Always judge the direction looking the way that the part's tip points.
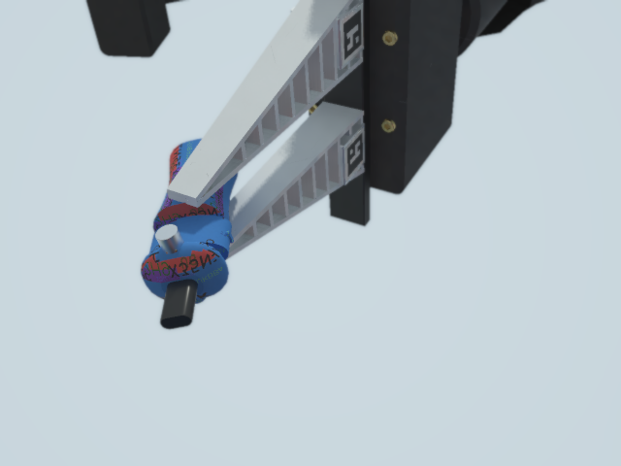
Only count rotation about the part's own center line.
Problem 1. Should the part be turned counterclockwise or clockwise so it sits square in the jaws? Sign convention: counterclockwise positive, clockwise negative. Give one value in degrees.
11
